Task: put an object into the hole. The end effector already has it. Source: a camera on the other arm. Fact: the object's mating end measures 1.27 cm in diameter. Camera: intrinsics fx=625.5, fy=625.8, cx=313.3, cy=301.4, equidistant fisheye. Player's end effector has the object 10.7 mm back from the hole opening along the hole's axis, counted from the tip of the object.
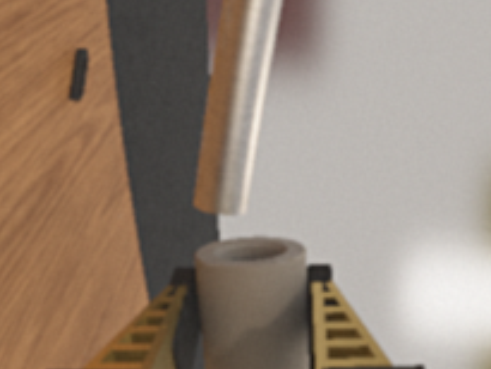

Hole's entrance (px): [250, 250]
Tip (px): [220, 206]
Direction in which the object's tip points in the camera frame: [-0.18, 0.89, 0.41]
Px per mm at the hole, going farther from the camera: 1.1
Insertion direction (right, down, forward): [0.02, 0.94, 0.35]
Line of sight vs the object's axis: 73 degrees
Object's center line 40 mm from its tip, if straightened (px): [212, 34]
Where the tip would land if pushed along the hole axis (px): [223, 250]

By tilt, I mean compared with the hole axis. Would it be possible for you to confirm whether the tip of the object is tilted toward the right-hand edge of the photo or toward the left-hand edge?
It is tilted toward the left-hand edge.

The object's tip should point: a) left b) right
b

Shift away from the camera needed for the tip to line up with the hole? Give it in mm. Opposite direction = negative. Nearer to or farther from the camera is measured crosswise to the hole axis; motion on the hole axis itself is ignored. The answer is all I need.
-1.4

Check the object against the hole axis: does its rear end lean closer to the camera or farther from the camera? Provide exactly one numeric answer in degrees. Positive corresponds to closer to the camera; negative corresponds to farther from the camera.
6
